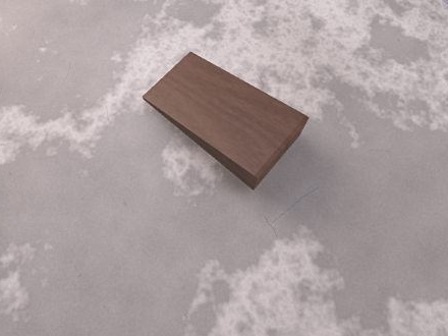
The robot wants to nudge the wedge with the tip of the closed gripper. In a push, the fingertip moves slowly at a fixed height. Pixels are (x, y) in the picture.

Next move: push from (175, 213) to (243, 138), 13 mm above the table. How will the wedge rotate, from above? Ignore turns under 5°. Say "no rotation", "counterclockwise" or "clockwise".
counterclockwise
